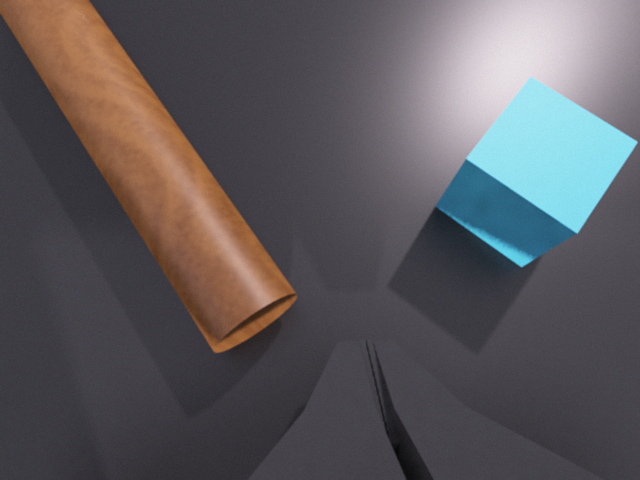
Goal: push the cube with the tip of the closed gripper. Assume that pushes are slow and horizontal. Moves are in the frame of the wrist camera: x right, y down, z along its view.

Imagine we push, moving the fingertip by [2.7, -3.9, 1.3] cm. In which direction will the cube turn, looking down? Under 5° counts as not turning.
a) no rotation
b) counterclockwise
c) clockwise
c
